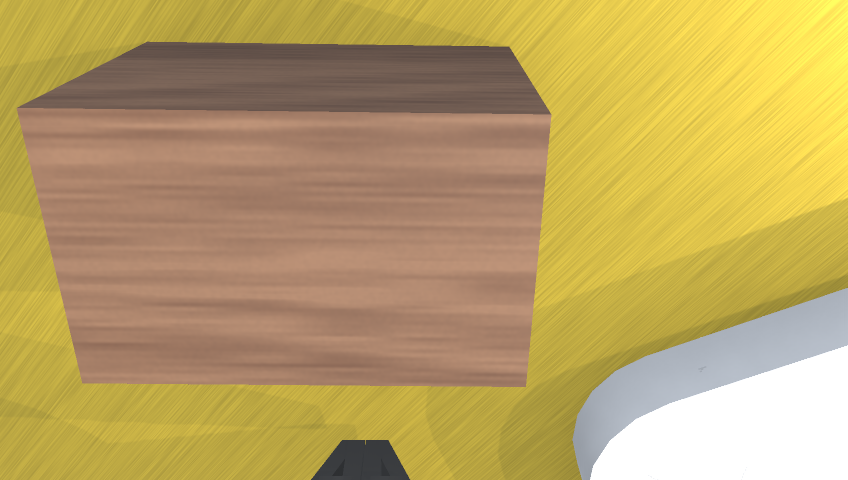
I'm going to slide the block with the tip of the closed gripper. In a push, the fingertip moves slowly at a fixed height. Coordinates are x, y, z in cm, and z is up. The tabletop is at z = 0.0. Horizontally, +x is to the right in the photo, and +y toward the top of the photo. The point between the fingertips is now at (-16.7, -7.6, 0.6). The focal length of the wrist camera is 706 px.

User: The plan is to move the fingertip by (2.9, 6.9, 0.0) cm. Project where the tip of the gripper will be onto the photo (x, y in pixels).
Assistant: (531, 112)

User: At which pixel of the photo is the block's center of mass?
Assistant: (317, 197)

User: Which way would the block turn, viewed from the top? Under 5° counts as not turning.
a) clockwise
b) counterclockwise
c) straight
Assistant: b
